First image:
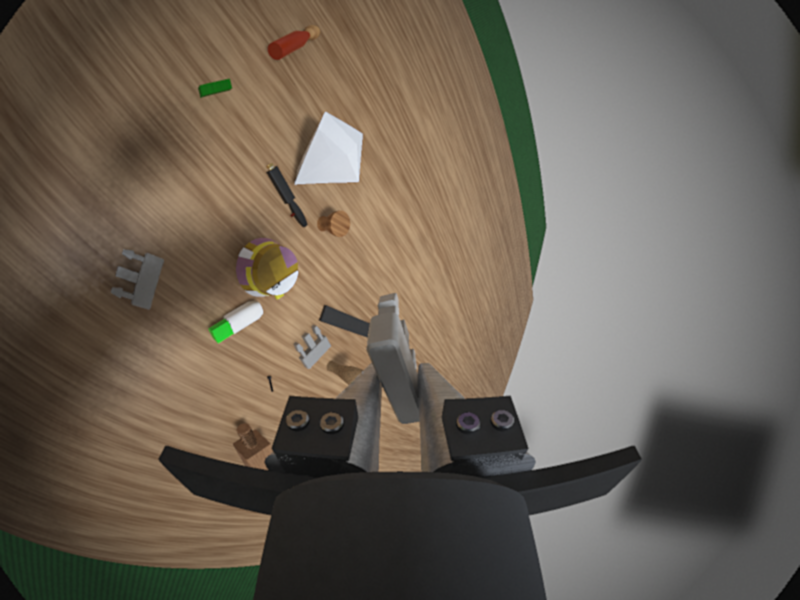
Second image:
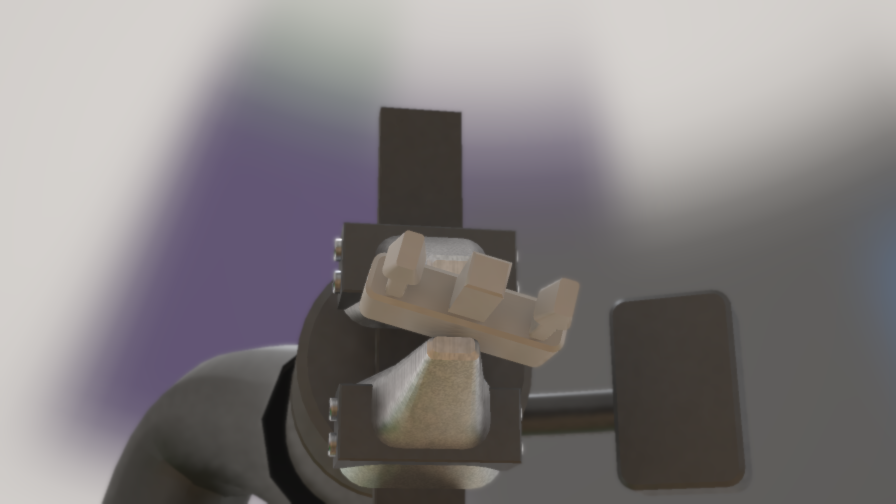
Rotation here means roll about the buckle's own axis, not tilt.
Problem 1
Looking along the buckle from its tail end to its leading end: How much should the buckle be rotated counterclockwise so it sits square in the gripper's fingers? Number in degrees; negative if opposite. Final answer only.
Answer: -15

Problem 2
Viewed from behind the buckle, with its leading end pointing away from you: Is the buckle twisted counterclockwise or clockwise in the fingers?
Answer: Counterclockwise

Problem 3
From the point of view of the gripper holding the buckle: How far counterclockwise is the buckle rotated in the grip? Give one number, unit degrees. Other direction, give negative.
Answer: +15

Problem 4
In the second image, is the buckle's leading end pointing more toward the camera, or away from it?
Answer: Toward
